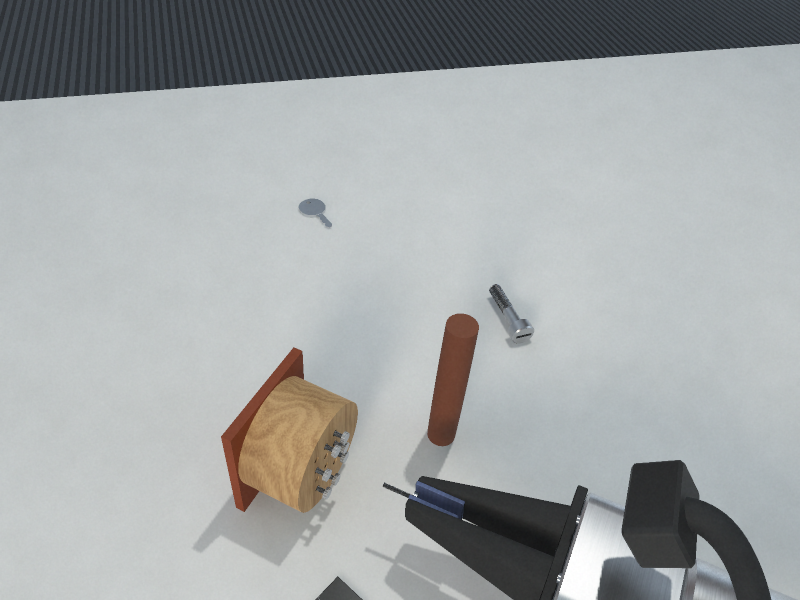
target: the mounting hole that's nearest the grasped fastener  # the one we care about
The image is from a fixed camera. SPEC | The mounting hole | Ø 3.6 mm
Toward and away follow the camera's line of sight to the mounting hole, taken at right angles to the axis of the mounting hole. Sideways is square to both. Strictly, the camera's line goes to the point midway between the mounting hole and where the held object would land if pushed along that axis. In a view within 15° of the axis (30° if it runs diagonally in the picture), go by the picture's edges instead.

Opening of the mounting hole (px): (325, 456)
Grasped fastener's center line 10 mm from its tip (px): (399, 491)
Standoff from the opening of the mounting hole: 37.2 mm
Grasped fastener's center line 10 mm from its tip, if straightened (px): (399, 492)
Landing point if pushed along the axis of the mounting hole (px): (326, 457)
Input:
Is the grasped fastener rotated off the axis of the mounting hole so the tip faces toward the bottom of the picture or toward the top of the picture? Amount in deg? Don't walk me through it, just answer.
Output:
2° down
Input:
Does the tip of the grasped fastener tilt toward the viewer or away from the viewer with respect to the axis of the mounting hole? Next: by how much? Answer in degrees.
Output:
Unclear from this view: somewhere between 10° toward and 23° away. A closer look or another angle would help.
